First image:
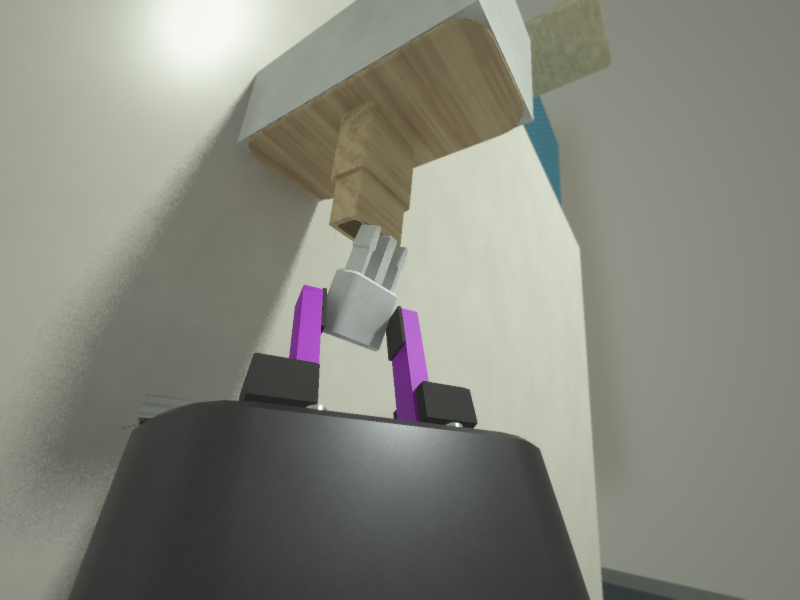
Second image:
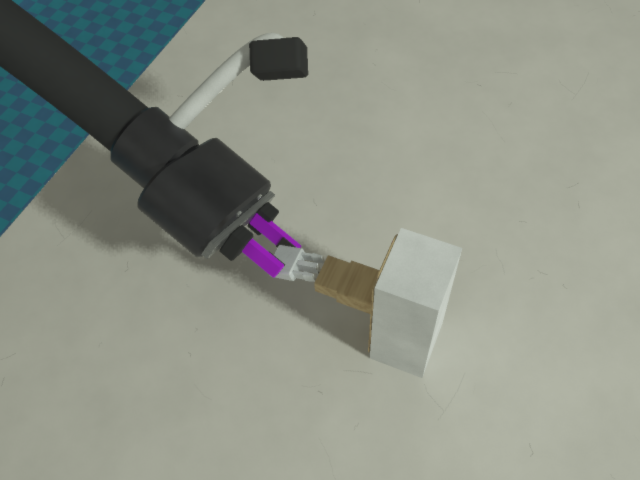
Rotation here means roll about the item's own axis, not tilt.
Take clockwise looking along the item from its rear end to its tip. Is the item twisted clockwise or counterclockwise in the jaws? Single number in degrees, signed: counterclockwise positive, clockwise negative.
-30
